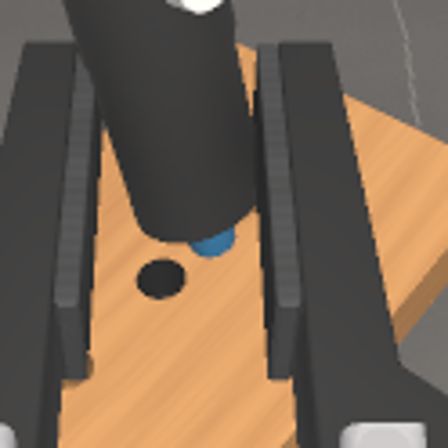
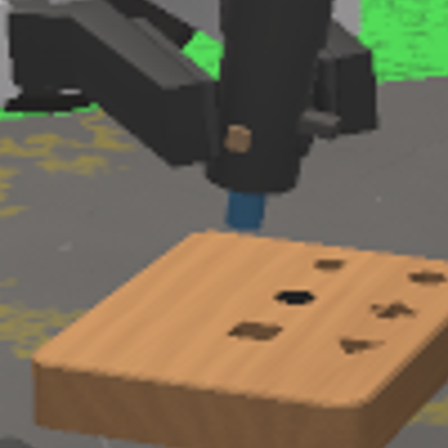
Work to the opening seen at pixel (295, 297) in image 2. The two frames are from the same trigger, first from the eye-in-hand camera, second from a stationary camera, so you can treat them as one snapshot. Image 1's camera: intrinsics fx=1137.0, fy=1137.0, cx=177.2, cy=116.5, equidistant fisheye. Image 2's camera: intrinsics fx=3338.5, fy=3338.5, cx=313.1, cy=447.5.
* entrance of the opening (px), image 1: [161, 278]
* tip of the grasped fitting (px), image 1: [212, 240]
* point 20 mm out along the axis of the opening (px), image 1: [143, 182]
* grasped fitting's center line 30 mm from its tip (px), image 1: [161, 52]
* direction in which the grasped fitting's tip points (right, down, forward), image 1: [0.20, 0.76, 0.62]
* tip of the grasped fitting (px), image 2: [243, 224]
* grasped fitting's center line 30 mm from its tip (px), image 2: [270, 49]
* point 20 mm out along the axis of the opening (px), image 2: [297, 180]
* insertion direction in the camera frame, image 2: [-0.02, 0.93, 0.36]
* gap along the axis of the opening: 12.1 mm
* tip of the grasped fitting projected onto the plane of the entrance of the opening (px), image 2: [242, 295]
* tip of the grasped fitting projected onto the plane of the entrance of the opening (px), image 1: [219, 296]
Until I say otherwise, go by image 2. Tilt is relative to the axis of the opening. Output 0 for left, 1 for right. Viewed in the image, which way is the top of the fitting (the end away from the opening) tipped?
1
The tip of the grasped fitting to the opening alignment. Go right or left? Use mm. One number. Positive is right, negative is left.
8.6
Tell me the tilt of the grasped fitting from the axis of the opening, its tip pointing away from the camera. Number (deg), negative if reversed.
3
